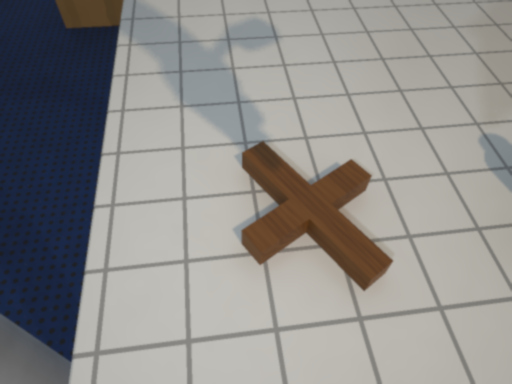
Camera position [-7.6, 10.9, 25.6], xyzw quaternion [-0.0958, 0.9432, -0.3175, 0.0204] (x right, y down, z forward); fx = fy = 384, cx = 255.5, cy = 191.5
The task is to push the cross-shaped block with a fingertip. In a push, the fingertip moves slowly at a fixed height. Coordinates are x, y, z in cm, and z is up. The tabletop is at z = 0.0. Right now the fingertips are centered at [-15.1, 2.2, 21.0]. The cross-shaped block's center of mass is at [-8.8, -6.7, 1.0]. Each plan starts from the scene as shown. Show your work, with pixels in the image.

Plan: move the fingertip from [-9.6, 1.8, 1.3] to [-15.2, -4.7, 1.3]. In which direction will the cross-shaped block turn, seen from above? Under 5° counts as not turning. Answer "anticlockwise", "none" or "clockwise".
Center of mass: [308, 208]
Path: [305, 314] to [393, 243]
Looking along the push, its line passes 6.1 cm right of the center of mass.
Pushing on the right turns it counterclockwise.
Answer: anticlockwise

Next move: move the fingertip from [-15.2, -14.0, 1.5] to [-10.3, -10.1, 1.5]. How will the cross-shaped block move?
Center of mass: [308, 208]
Path: [392, 149] to [331, 174]
Looking along the push, its line passes 1.8 cm right of the center of mass.
Pushing on the right turns it counterclockwise.
Answer: It slides, and turns counterclockwise by about 10° (seen from above).

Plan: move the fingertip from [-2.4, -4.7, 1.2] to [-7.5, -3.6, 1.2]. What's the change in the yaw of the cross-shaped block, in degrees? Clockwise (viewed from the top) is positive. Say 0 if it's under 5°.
Center of mass: [308, 208]
Path: [221, 213] to [285, 238]
Looking along the push, its line passes 3.3 cm right of the center of mass.
Pushing on the right turns it counterclockwise.
Answer: -22

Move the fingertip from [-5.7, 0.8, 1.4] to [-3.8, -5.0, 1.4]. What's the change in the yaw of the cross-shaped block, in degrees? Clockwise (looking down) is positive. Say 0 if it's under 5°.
Center of mass: [308, 208]
Path: [249, 287] to [241, 212]
Looking along the push, its line passes 5.3 cm left of the center of mass.
Pushing on the left turns it clockwise.
Answer: 16
